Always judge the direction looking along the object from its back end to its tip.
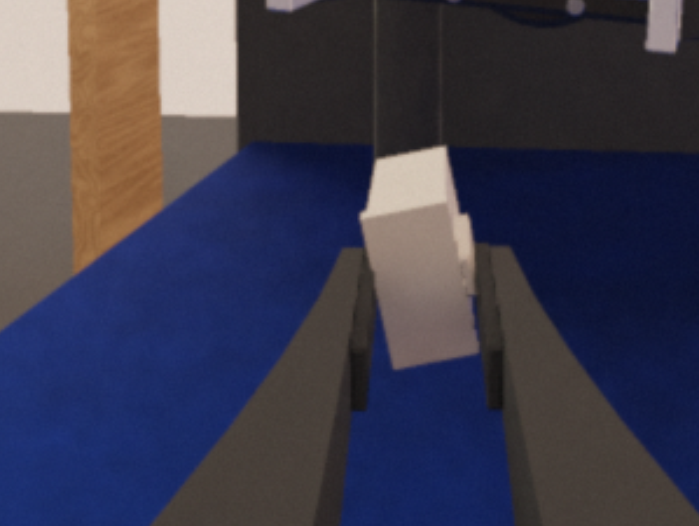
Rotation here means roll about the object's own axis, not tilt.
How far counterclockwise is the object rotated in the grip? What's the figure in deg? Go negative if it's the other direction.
11
